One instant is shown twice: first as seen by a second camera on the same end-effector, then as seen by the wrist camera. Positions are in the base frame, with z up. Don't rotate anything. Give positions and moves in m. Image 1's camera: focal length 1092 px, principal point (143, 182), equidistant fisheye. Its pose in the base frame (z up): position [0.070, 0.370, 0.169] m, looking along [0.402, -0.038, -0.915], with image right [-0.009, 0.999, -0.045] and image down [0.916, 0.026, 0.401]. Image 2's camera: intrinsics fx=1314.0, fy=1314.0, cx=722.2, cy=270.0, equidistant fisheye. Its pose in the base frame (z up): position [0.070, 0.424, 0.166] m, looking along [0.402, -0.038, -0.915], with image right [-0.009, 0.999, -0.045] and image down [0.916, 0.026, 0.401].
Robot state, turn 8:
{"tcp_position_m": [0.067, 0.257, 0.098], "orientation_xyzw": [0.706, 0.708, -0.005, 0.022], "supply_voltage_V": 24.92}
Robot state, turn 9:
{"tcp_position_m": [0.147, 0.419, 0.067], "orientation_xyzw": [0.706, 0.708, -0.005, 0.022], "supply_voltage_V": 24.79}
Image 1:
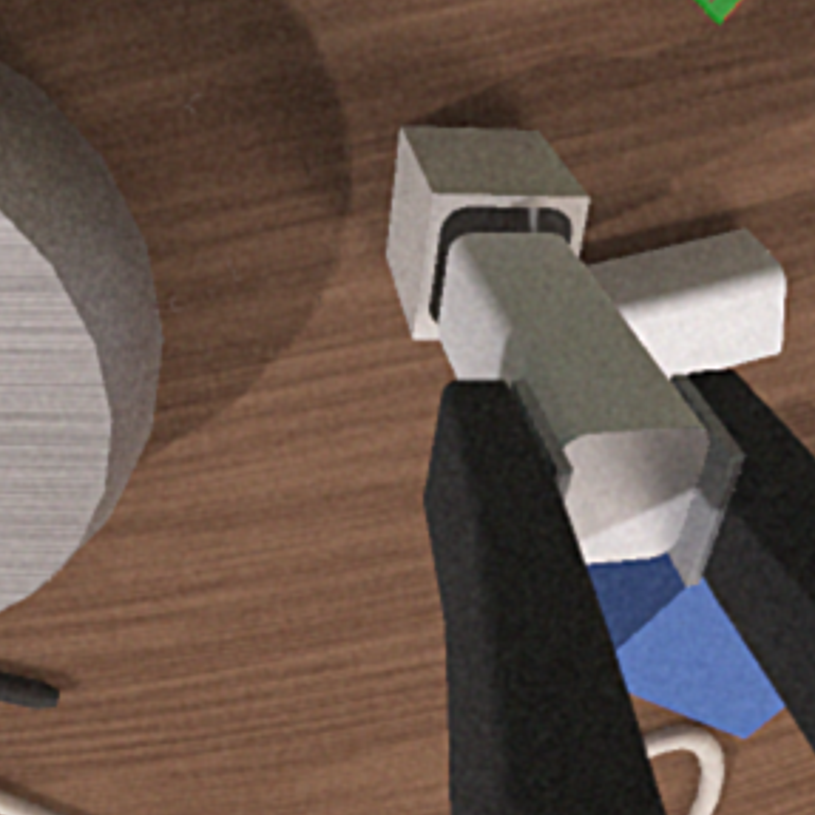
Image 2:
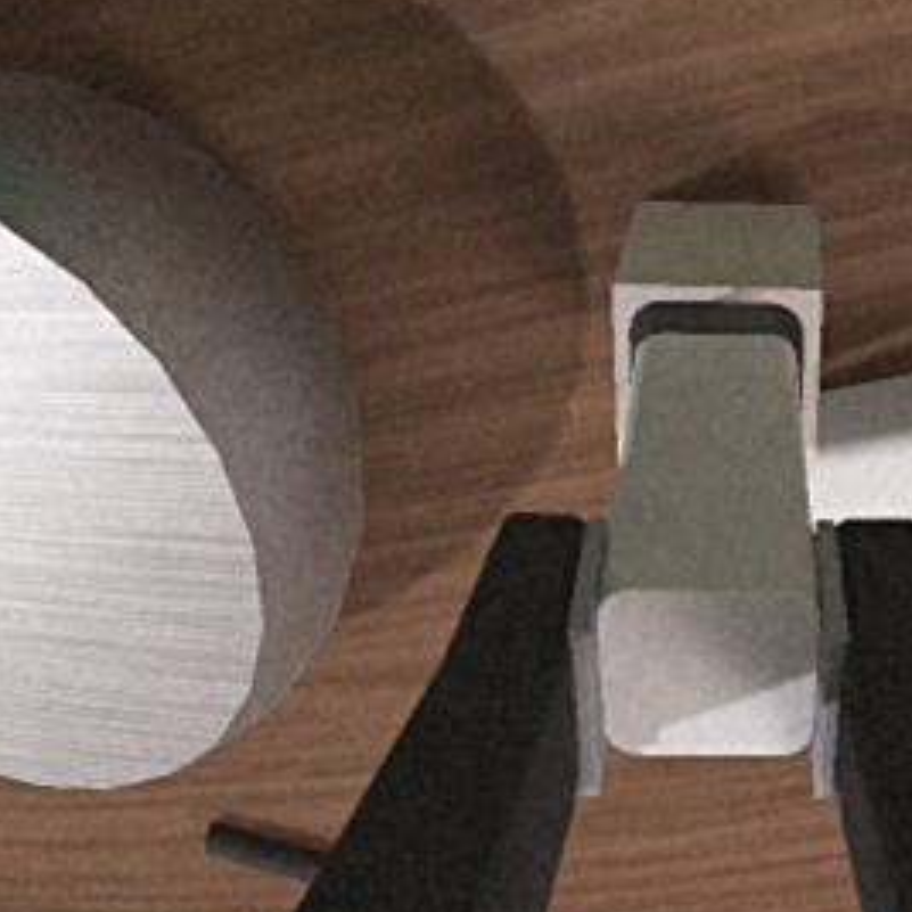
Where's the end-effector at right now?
[0.147, 0.419, 0.067]
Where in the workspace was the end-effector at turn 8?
[0.067, 0.257, 0.098]
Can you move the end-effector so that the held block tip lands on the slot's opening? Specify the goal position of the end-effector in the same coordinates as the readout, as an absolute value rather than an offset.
[0.145, 0.419, 0.064]
